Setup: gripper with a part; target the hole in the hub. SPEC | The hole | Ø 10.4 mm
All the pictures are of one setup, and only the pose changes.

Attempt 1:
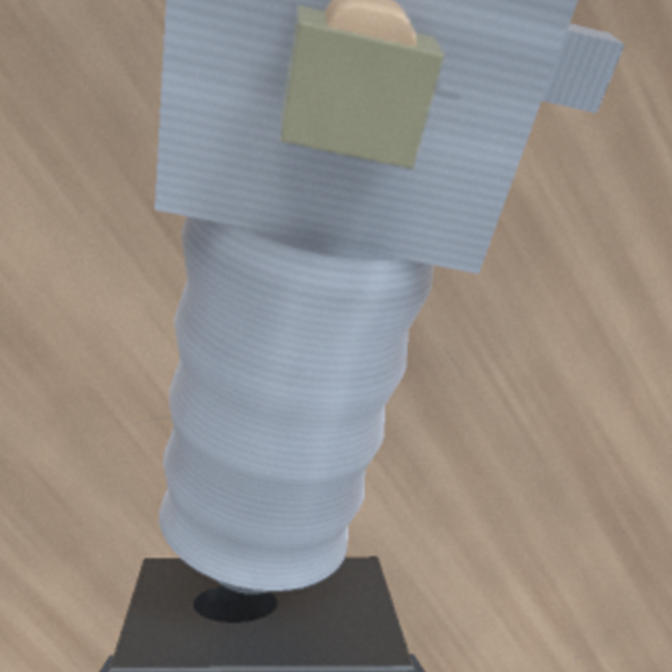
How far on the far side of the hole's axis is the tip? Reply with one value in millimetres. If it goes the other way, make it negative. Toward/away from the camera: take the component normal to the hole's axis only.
1
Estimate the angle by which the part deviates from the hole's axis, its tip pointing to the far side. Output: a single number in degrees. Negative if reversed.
16.3
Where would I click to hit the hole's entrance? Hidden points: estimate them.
(235, 602)
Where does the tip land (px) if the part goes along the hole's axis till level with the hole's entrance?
(246, 600)
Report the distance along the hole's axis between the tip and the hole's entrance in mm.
4 mm

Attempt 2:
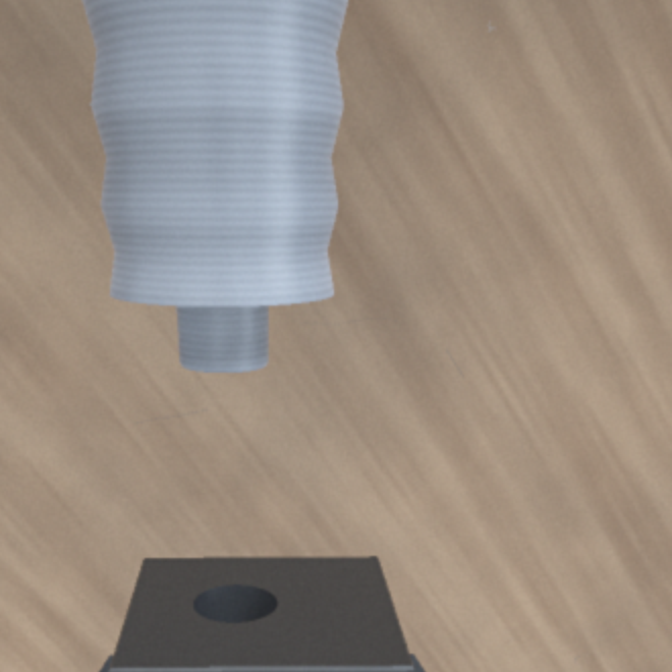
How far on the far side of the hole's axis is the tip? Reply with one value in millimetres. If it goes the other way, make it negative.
0
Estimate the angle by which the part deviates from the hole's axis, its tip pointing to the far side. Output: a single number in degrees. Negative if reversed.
-0.2
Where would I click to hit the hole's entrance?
(235, 602)
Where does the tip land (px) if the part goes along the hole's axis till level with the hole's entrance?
(231, 603)
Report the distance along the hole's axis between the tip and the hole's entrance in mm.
27 mm

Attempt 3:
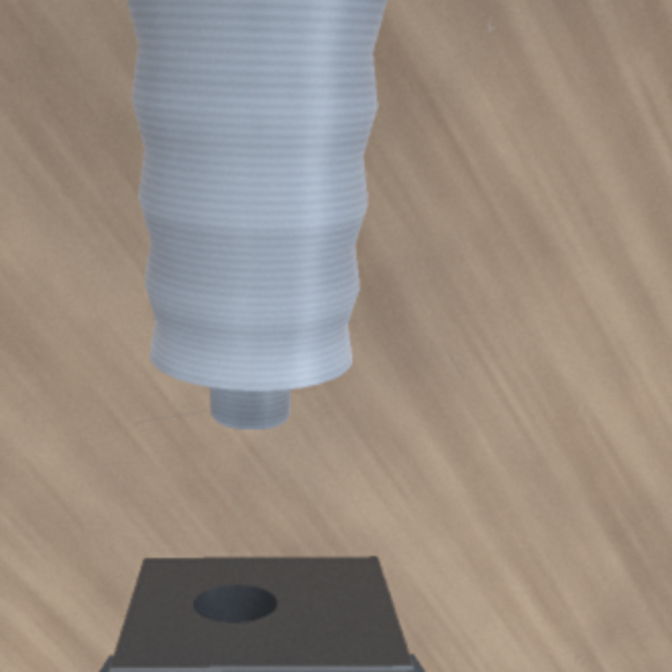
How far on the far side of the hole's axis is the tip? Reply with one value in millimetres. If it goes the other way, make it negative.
6
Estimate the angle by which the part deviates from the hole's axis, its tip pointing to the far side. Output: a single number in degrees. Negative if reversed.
7.6
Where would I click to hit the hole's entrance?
(235, 602)
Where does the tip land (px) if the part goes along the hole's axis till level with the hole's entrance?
(252, 583)
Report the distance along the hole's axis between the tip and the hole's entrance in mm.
21 mm

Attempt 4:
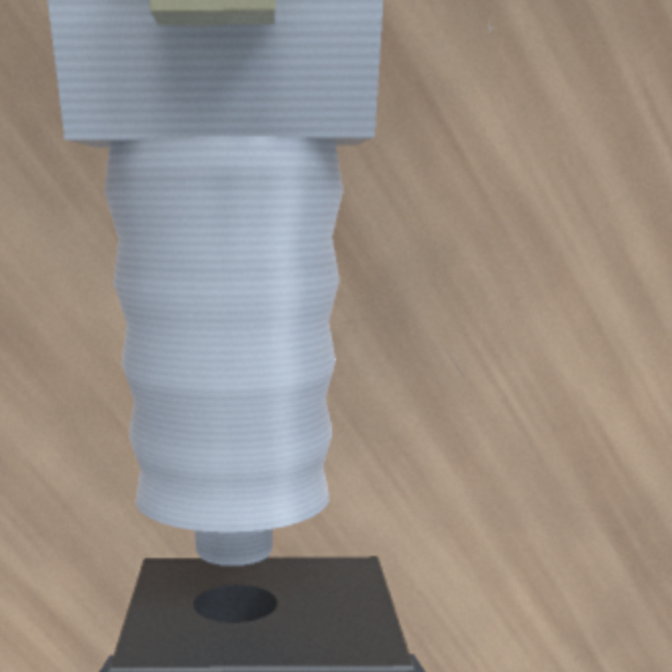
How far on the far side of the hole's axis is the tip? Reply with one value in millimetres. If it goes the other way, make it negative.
0
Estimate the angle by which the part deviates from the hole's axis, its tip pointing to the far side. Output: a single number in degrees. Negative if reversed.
0.0
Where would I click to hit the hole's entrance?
(235, 602)
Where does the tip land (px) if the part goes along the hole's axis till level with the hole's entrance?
(235, 602)
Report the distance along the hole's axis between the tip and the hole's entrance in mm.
7 mm

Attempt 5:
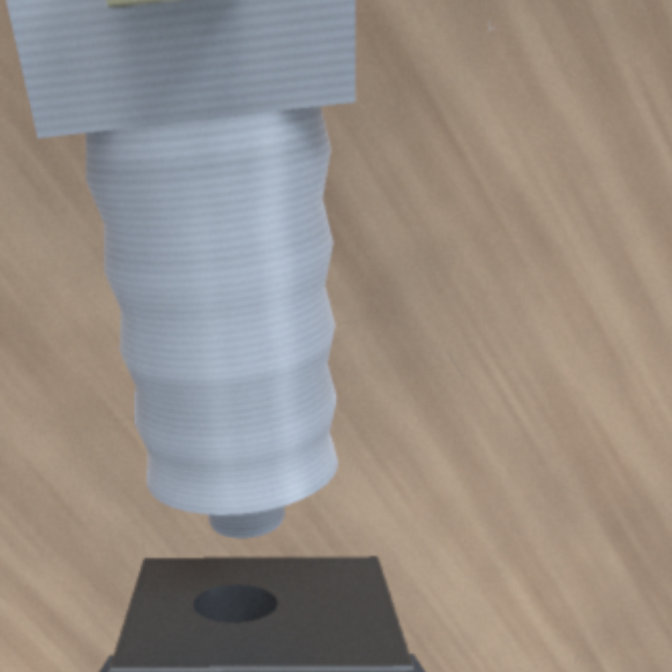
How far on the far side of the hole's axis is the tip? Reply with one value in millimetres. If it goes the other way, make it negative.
3
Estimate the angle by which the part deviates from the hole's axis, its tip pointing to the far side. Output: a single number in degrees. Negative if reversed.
7.5
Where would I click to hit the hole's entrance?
(235, 602)
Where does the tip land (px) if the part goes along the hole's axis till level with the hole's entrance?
(248, 591)
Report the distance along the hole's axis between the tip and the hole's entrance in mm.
9 mm

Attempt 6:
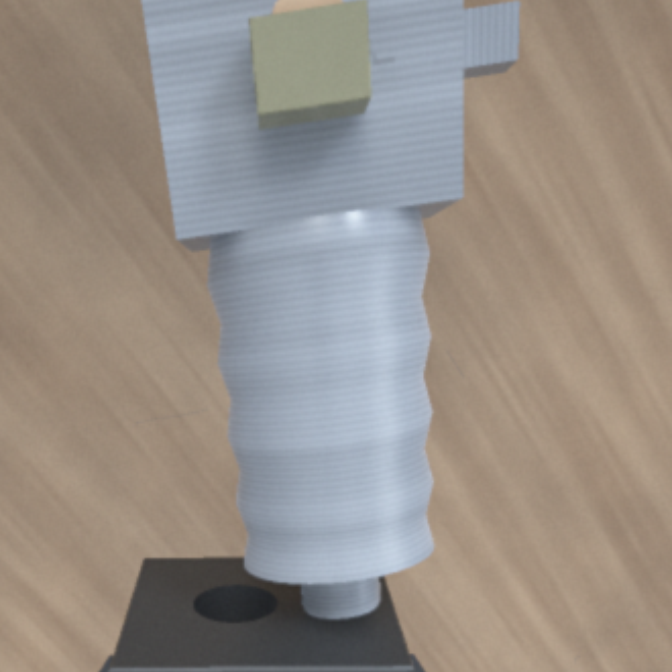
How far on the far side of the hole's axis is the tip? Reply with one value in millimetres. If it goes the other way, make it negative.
-2
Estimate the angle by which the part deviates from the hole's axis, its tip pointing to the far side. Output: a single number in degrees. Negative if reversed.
-6.7
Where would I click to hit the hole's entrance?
(235, 602)
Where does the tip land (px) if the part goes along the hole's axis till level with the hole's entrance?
(341, 611)
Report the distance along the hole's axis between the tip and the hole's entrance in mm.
1 mm

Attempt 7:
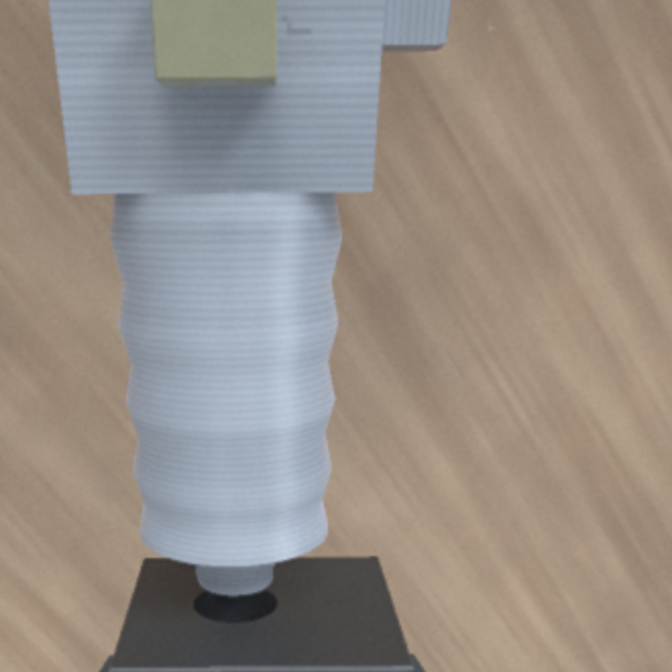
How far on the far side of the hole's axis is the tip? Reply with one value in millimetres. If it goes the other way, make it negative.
0
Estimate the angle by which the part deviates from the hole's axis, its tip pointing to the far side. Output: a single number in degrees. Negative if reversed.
0.0
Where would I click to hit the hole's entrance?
(235, 602)
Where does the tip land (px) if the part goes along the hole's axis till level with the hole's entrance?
(235, 603)
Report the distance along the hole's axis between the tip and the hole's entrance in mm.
3 mm
